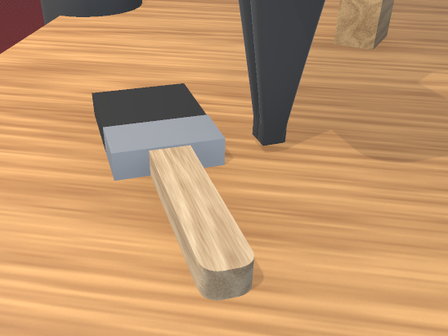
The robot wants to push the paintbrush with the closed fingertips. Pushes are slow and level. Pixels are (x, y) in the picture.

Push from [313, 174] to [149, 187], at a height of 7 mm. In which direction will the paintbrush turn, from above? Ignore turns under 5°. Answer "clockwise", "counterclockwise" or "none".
clockwise
